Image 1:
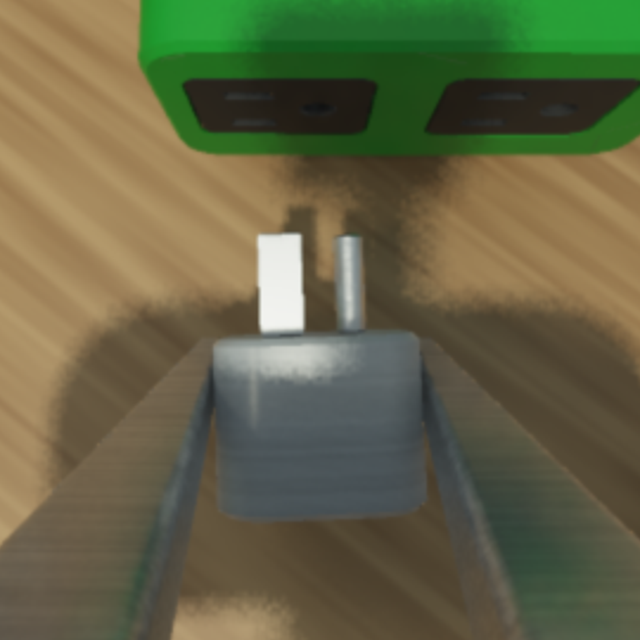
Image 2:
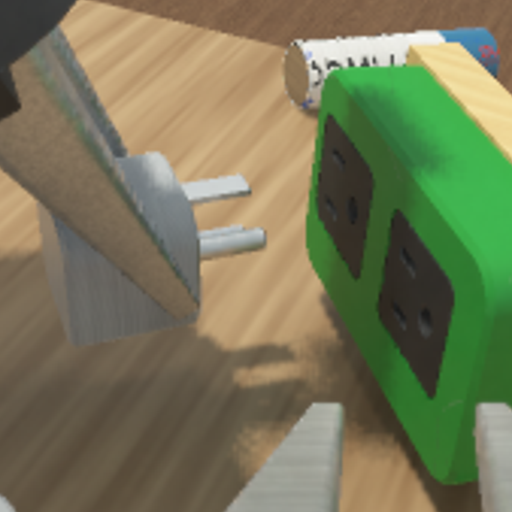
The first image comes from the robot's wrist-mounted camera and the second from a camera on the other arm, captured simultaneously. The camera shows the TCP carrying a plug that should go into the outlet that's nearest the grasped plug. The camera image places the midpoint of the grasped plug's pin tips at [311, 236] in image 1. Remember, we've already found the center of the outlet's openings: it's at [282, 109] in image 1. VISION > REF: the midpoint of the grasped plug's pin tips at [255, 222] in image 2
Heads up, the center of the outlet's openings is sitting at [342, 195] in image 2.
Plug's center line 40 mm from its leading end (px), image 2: [59, 257]
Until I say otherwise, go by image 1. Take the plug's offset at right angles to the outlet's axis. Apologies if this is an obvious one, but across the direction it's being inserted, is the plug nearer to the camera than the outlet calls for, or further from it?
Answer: further
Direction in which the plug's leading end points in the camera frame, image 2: [0.91, -0.18, 0.37]
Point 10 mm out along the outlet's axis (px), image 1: [281, 168]
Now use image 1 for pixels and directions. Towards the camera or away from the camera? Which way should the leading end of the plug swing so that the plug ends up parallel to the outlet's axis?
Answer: Away
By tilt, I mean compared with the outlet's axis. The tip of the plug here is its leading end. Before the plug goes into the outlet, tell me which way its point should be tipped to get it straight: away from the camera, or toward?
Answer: Away
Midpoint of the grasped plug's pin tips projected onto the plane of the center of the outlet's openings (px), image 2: [349, 214]
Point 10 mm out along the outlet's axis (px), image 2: [298, 199]
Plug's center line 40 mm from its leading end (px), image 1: [321, 486]
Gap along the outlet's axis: 21 mm
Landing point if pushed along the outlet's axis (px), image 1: [311, 113]
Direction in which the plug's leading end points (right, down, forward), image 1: [-0.04, -0.99, 0.09]
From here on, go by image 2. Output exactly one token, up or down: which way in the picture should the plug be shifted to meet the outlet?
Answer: up
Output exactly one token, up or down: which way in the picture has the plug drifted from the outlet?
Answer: down
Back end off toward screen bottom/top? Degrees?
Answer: Toward screen bottom, 5°
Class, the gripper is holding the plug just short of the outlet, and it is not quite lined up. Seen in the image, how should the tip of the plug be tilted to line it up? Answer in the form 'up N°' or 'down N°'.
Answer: down 5°
